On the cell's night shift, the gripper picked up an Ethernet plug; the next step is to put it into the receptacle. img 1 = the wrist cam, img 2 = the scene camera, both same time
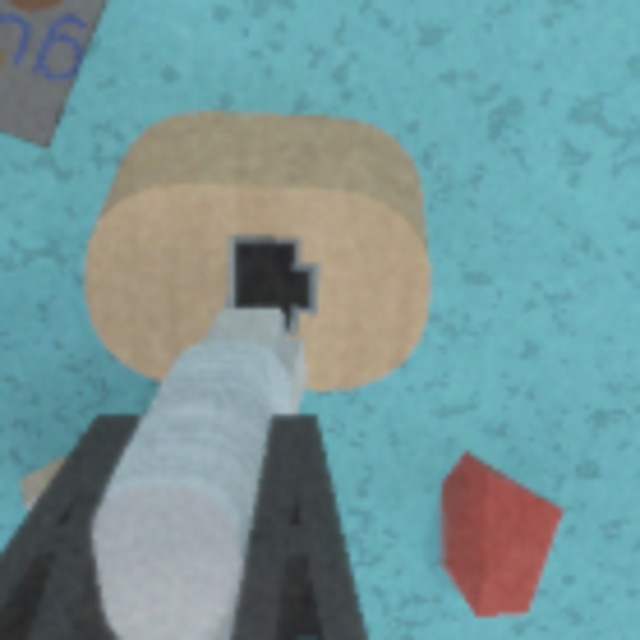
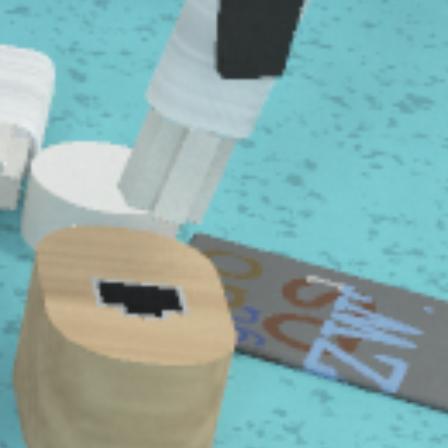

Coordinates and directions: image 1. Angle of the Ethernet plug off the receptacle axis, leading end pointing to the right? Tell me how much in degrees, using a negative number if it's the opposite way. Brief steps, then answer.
Leading end at [254, 359]
30 mm back along its center line: [204, 483]
If it were straight, that would be at [233, 545]
The difference has a component of 34.6 px to the left
At about 11.37 px/mm, that's 34.6 / 11.37 = 3.0 mm
Its back end leans asin(3.0 / 30) = 6° that way, so its leading end points to the right
Answer: +6
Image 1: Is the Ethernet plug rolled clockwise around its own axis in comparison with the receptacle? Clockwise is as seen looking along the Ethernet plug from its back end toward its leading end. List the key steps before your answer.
Across its leading end, its midline runs from [214, 359] to [294, 358]
Matched to the receptacle, that would run from [214, 356] to [294, 362]
So it's rolled about 6° anticlockwise
Answer: No
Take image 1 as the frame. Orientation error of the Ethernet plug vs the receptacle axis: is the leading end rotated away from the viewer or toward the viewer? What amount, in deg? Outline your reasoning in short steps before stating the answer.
If it were straight, the Ethernet plug would be seen about 34° from end-on
It's seen about 23° from end-on
Its back end leans 34 - 23 = 11° toward the viewer, so its leading end points away from the viewer
Answer: 11° away
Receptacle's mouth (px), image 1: [263, 286]
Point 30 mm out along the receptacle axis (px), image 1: [245, 438]
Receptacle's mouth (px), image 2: [139, 296]
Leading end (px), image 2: [157, 206]
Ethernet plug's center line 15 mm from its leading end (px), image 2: [196, 117]
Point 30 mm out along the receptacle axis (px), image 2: [176, 120]
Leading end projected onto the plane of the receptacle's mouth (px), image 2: [138, 296]
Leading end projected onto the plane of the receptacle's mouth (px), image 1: [263, 287]
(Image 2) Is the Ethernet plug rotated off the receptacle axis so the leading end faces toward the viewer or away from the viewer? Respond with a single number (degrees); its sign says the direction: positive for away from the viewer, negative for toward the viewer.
-7
